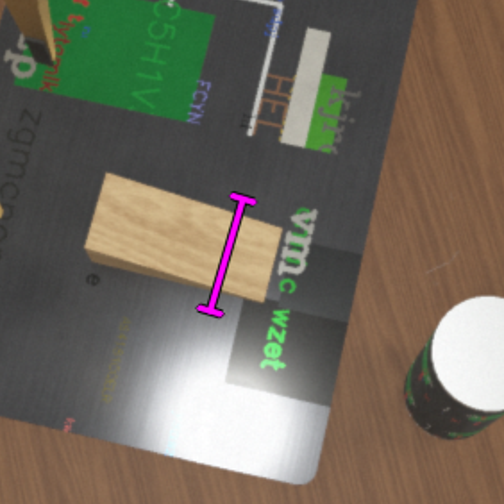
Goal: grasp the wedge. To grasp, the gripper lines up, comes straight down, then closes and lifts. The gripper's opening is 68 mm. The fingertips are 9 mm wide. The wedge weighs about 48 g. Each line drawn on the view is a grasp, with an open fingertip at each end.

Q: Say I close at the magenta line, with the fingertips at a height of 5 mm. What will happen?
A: It's held firmly, and lifts cleanly.
